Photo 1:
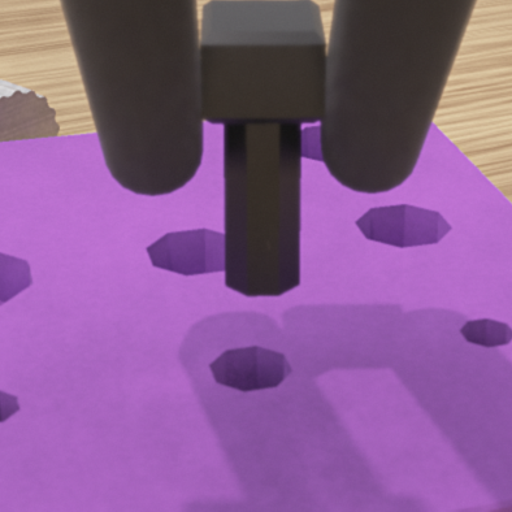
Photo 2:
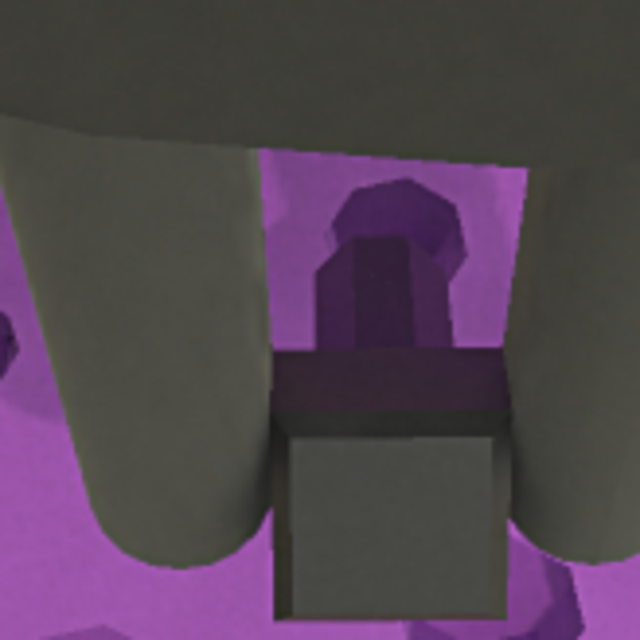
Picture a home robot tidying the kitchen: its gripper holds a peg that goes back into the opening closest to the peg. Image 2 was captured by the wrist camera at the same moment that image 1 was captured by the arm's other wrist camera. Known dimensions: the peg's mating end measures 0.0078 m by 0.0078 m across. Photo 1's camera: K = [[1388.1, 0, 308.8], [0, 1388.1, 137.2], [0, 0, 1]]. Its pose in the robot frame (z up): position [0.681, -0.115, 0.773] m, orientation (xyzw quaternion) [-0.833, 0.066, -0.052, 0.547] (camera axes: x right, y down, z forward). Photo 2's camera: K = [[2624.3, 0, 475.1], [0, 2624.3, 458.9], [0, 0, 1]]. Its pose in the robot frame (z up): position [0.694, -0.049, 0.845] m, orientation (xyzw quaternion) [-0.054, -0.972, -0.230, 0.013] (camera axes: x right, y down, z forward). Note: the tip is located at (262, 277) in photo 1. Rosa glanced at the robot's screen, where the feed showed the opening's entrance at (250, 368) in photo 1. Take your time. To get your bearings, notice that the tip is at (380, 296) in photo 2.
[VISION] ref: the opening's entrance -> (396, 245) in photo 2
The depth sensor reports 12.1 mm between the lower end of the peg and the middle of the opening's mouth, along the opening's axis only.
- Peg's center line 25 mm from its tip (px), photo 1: (262, 54)
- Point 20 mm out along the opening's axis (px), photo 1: (250, 204)
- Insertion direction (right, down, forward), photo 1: [-0.01, 0.92, 0.40]
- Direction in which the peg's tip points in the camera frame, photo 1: [-0.01, 0.92, 0.40]
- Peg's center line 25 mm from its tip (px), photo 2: (389, 489)
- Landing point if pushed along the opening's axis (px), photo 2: (376, 221)
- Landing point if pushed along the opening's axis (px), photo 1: (262, 376)
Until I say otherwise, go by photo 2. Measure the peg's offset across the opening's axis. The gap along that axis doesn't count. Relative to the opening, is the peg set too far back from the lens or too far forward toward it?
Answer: Too far forward toward the lens, 1.7 mm.
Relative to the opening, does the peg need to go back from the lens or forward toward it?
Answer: Back from the lens, 1.7 mm.
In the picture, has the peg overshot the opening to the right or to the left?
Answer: It has overshot to the left.
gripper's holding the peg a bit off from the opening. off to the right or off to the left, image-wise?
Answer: to the left
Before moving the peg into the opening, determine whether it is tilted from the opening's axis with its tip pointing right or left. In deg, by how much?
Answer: 0.0°
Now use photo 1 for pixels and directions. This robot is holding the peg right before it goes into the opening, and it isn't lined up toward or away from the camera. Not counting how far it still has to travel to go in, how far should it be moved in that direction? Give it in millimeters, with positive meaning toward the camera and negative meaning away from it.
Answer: -1.6 mm
